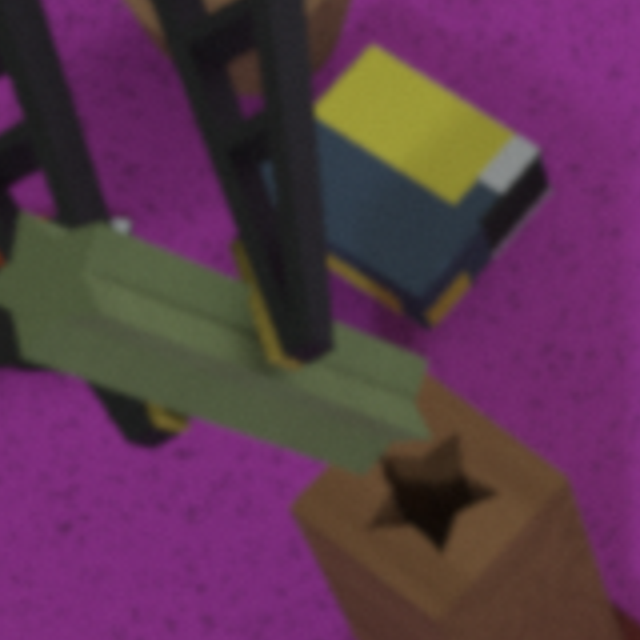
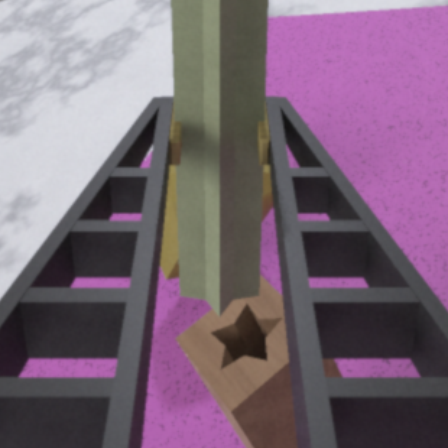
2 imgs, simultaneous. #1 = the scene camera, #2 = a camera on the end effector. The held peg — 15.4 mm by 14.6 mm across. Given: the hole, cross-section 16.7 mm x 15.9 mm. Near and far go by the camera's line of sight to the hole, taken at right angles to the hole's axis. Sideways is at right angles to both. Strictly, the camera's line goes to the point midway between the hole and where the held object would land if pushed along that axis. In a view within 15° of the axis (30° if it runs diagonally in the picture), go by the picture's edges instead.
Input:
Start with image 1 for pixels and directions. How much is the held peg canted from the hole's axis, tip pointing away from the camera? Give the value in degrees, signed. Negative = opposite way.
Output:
4

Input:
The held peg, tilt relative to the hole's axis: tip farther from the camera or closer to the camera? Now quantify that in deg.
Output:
4° farther

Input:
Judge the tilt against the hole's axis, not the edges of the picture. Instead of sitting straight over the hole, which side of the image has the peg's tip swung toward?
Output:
Right

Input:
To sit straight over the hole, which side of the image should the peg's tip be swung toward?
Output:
Left

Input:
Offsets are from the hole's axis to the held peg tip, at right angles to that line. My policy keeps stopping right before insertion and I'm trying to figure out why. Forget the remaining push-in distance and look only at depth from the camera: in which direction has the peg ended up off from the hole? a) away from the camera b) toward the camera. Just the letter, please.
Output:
a

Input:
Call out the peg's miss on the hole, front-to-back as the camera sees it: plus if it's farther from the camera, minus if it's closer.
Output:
+3.1 mm
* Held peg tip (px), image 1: [380, 409]
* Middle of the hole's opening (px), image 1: [428, 491]
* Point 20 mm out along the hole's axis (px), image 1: [399, 422]
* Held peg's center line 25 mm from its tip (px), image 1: [268, 365]
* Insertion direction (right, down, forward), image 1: [-0.02, 0.48, 0.88]
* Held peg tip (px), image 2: [219, 286]
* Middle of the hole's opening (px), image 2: [245, 336]
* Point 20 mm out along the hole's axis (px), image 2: [210, 274]
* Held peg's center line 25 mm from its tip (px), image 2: [219, 180]
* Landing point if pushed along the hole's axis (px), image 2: [253, 346]
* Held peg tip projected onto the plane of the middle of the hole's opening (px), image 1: [408, 475]
